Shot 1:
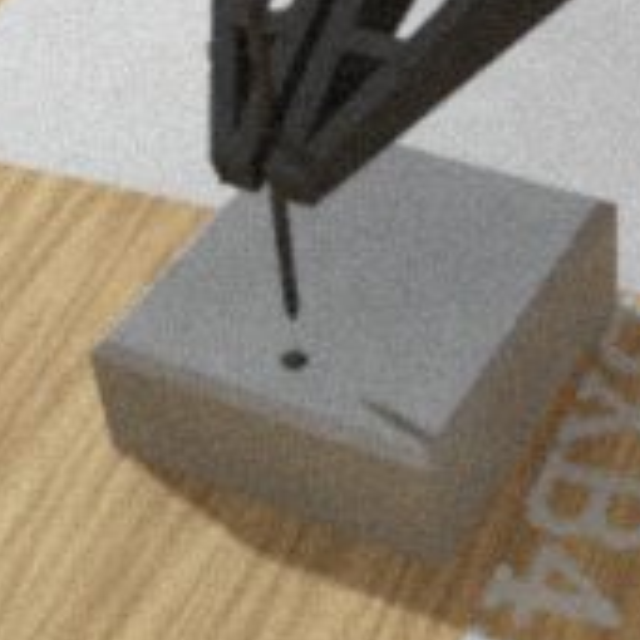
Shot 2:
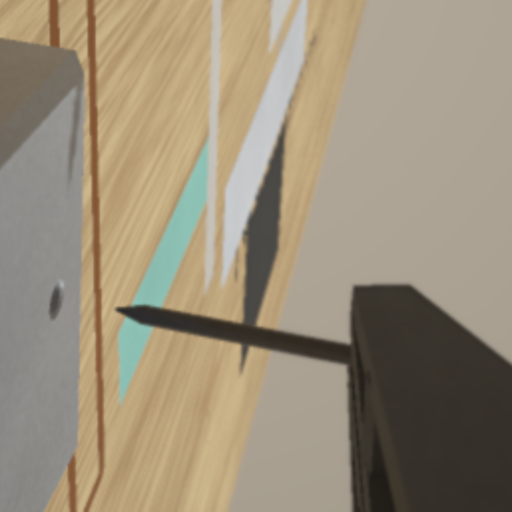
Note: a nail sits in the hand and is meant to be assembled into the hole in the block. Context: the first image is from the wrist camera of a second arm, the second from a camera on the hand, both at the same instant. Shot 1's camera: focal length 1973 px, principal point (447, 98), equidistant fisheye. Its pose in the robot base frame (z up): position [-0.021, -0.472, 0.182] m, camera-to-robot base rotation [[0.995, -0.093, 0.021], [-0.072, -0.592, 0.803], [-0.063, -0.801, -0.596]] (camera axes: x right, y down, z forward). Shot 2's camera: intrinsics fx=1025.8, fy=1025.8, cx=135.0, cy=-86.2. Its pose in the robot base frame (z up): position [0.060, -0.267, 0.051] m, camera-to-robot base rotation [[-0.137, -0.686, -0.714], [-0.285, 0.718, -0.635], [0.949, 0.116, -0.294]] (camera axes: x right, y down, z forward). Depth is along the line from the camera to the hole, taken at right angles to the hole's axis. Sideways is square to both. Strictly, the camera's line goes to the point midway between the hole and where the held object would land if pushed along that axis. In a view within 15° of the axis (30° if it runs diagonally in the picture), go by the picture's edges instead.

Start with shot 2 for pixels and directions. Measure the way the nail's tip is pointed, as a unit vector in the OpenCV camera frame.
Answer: [-0.95, -0.08, 0.29]
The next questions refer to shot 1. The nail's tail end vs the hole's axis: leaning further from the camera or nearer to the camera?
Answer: nearer
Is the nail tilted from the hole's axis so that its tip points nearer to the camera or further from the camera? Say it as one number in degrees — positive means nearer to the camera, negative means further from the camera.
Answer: -2
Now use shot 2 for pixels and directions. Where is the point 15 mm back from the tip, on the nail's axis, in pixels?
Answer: (268, 339)
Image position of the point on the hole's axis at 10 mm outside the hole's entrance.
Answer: (153, 323)
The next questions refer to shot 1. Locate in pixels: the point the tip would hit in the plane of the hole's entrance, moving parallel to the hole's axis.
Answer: (299, 360)
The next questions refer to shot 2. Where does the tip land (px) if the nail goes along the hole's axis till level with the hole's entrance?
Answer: (56, 294)
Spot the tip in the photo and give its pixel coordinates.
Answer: (114, 309)
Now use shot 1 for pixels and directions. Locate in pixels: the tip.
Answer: (294, 323)
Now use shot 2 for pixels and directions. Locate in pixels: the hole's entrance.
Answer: (56, 299)
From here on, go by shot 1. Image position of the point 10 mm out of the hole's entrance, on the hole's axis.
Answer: (285, 297)
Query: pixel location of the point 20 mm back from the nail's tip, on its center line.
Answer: (277, 196)
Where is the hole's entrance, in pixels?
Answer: (295, 359)
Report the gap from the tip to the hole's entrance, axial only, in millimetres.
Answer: 6.1
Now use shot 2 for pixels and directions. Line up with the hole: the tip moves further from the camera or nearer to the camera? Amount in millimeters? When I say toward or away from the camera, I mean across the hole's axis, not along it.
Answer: 0.4 mm further
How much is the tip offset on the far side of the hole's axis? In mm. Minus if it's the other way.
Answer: -0.4
